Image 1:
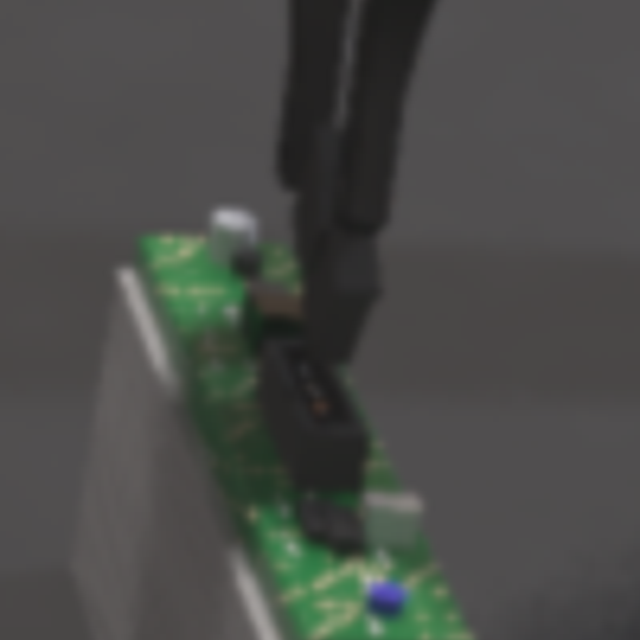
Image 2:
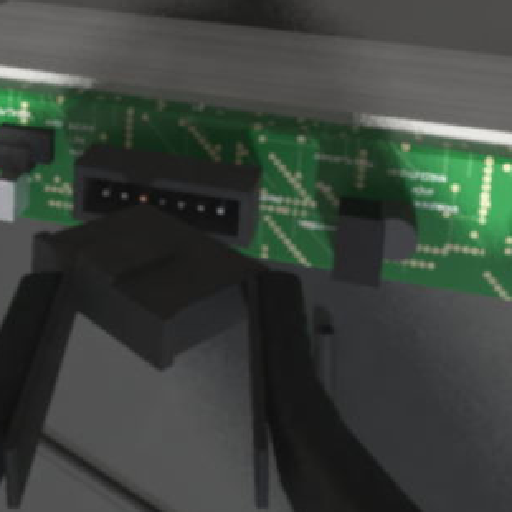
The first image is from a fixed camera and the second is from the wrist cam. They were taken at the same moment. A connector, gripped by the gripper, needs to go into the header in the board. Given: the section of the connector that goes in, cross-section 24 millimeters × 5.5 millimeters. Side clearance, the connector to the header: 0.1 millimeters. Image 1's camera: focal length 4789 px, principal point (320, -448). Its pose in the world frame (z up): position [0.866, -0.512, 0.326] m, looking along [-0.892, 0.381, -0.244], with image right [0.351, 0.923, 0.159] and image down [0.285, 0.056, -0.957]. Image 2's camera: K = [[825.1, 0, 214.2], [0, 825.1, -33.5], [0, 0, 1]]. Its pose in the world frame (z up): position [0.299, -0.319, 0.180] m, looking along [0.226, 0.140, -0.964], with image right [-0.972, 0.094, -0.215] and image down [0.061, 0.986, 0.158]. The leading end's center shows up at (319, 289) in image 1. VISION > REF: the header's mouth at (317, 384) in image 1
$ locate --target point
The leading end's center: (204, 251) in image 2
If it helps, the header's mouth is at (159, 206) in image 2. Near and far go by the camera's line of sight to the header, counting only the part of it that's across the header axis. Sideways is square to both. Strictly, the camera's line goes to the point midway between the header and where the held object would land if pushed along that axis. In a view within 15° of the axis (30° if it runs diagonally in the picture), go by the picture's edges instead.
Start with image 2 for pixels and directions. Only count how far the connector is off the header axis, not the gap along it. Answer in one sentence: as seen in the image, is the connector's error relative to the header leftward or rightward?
Its error is rightward.
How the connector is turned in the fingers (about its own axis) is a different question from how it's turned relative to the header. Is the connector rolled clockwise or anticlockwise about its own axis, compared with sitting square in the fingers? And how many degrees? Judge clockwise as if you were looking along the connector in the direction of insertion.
Clockwise, 6.6°
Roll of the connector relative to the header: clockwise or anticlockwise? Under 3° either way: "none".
none
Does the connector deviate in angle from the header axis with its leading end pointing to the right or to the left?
Right
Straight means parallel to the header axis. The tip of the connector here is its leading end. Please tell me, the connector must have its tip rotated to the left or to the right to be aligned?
To the left.
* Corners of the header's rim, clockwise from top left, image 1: (278, 343), (320, 346), (357, 427), (314, 424)
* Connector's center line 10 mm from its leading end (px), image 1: (334, 247)
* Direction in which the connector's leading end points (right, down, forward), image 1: [-0.21, 0.67, 0.72]
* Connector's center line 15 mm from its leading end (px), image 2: (117, 286)
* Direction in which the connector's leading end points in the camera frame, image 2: [0.70, -0.05, 0.71]
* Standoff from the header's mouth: 9.5 mm
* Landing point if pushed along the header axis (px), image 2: (218, 219)
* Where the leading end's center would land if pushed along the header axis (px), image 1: (307, 355)
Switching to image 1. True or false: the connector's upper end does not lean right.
false
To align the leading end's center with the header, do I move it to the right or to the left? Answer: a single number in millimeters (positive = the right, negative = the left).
1.9
